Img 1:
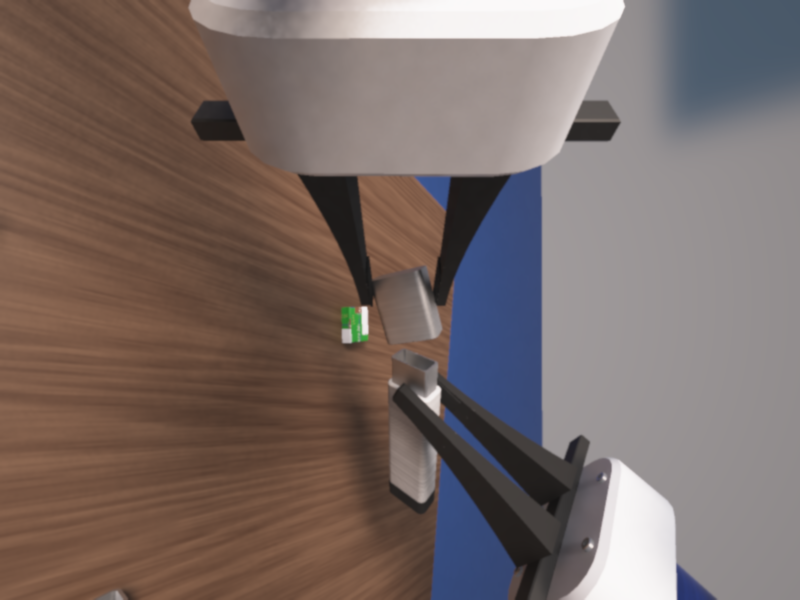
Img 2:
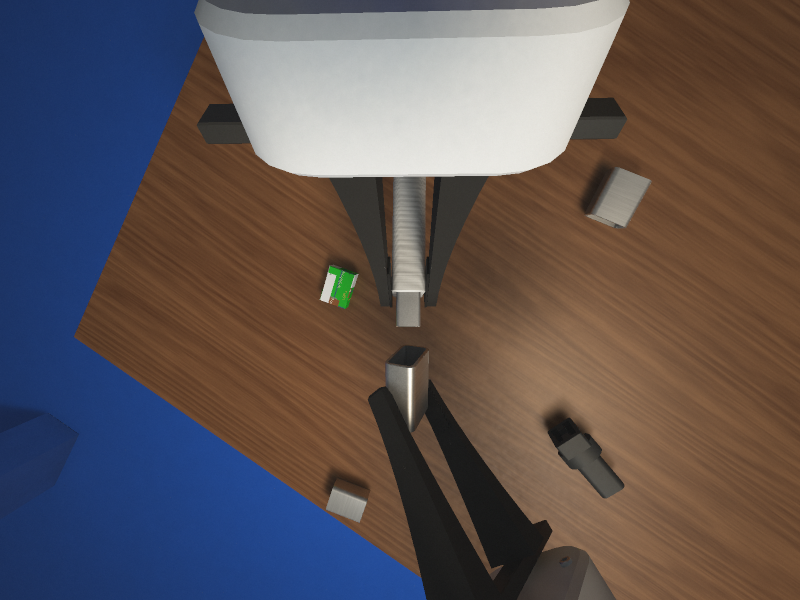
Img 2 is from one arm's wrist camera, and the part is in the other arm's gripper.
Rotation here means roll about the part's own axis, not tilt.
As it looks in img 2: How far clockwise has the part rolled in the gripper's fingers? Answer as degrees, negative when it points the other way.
-19
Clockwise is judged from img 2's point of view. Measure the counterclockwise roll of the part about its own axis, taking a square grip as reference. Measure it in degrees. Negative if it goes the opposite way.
+19
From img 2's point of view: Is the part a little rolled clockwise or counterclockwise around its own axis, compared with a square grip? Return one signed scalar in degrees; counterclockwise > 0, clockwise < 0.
+19
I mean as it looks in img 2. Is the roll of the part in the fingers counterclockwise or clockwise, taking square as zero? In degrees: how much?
Counterclockwise, 19 degrees
